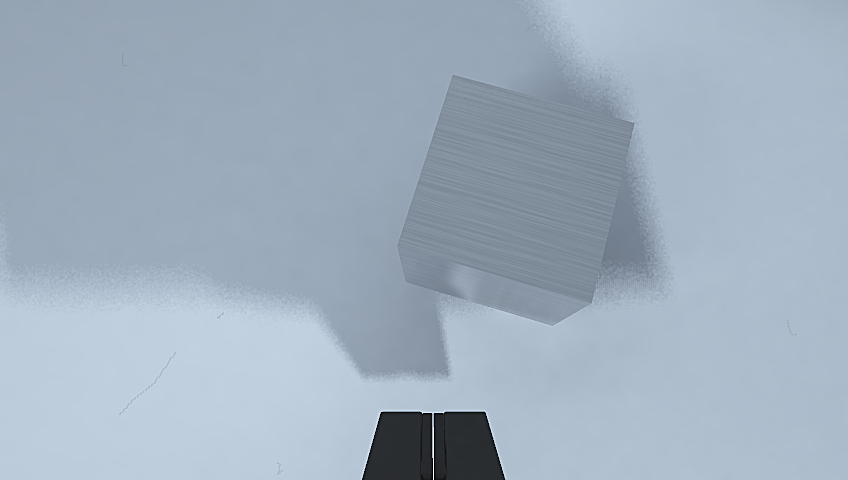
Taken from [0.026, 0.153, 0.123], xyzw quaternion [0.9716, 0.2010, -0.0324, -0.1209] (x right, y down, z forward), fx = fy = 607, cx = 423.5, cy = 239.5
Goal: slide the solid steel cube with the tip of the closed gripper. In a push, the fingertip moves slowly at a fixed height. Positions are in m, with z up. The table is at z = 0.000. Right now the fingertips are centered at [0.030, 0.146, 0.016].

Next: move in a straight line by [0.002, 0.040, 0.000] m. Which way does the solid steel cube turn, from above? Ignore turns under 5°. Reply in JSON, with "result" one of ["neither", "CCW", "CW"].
{"result": "CCW"}
